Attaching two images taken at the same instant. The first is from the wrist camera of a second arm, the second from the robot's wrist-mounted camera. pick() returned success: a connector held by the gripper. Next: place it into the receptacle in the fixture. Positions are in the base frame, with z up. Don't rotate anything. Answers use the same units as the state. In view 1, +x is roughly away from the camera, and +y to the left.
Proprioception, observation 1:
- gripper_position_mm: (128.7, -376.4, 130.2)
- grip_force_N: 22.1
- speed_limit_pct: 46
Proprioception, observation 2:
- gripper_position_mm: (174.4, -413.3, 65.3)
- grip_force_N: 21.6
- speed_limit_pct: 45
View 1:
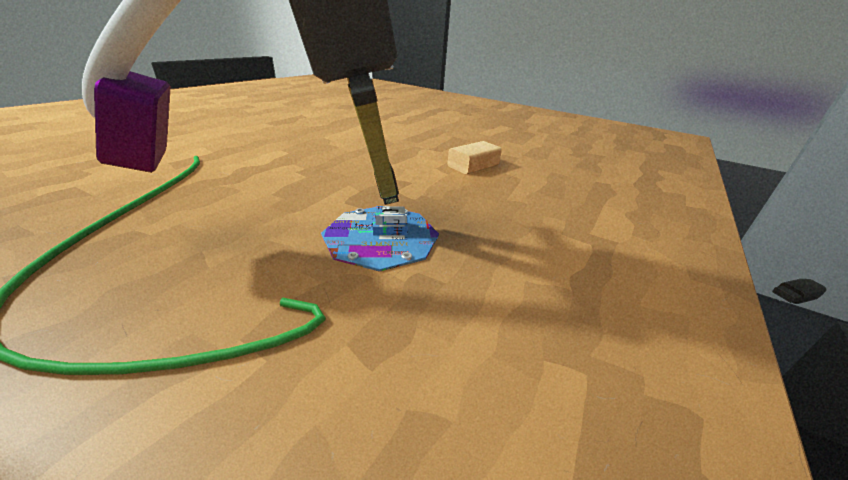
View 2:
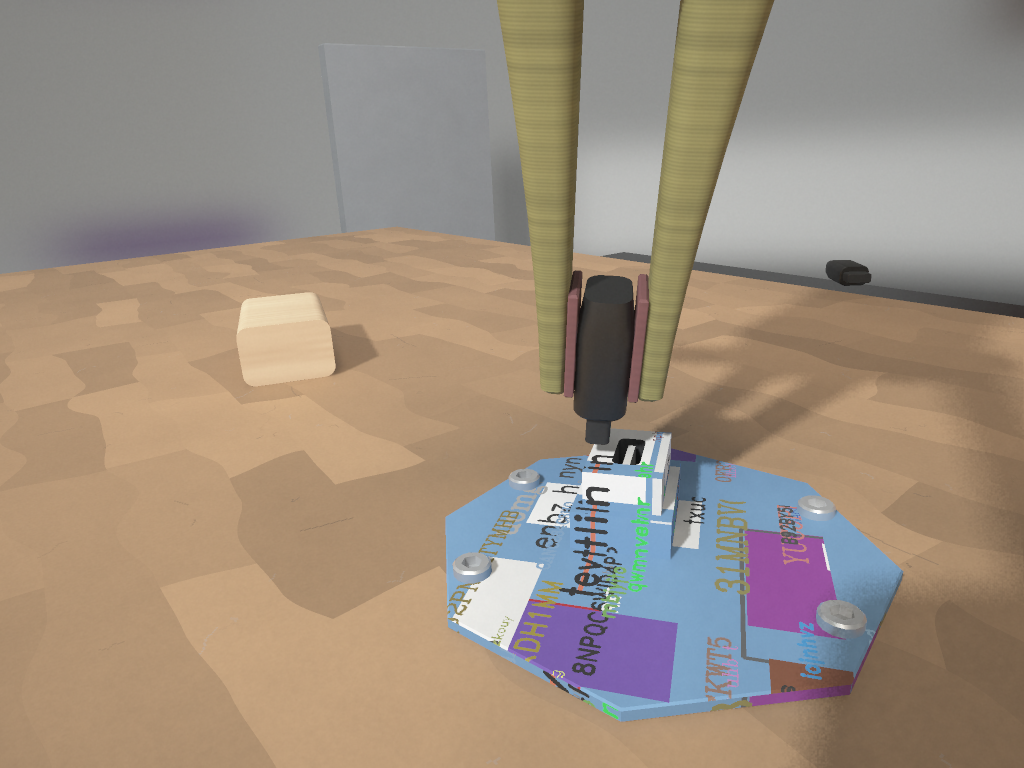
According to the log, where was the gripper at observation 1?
(128.7, -376.4, 130.2)
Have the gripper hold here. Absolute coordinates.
(174.4, -413.3, 65.3)
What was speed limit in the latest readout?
45%
